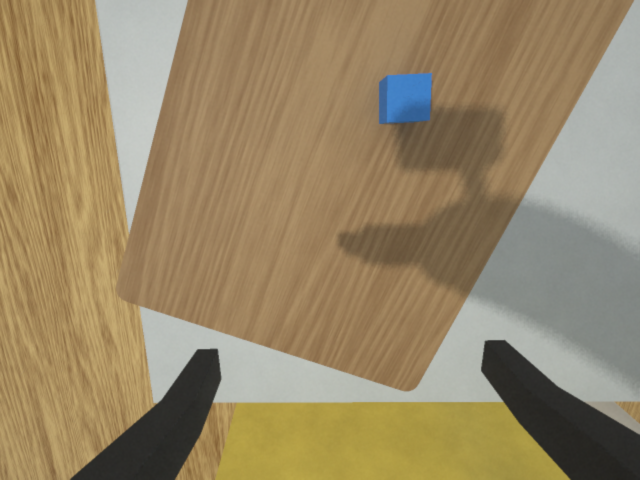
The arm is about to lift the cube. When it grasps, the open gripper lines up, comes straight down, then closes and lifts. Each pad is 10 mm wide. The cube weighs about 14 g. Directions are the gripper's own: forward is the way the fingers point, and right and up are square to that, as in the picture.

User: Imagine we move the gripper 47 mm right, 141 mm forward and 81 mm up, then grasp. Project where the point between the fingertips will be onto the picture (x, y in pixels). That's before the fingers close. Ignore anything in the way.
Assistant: [403, 102]

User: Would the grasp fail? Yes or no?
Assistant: No

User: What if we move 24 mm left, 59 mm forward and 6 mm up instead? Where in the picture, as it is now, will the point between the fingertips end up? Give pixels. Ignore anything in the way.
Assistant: [282, 268]

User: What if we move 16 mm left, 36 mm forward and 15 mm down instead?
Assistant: [302, 337]

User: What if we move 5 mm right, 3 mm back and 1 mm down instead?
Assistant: [370, 368]

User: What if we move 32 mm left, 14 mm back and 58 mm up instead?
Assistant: [197, 156]

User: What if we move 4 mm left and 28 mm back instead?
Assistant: [349, 443]

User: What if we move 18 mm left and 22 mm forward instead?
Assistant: [293, 321]

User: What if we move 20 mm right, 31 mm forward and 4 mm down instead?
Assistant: [395, 317]
